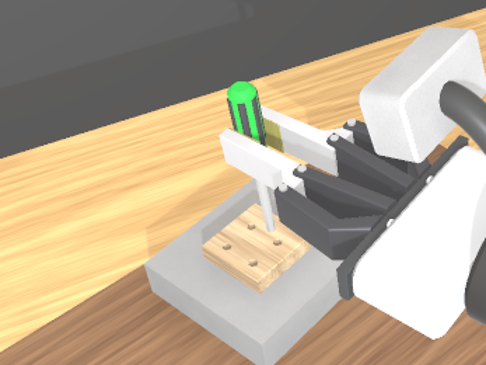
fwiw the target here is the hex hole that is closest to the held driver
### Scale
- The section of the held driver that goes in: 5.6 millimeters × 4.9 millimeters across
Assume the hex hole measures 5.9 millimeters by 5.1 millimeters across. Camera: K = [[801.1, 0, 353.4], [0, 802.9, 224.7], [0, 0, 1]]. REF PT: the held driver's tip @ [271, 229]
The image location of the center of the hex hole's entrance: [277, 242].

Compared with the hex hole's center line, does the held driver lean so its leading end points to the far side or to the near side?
far side
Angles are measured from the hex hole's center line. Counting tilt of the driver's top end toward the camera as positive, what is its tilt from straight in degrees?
2.6°
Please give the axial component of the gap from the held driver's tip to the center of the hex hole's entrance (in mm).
9.0
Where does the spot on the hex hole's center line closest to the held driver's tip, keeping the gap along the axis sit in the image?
[276, 232]
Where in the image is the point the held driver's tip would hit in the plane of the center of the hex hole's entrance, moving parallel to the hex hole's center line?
[272, 239]
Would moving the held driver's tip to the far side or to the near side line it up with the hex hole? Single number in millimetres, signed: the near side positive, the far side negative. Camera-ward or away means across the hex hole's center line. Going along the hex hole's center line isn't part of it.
2.8
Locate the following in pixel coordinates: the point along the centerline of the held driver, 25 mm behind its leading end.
[265, 202]
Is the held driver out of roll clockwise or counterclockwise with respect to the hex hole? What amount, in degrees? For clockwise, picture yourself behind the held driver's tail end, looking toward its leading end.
Unclear from this view: somewhere between 23.0 degrees clockwise and 27.0 degrees counterclockwise. A closer look or another angle would help.
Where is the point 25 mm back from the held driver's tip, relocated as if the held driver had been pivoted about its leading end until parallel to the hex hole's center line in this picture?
[267, 200]
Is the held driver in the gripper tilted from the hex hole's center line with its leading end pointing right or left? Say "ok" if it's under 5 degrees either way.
ok
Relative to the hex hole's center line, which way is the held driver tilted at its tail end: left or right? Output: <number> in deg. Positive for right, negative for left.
-3.0
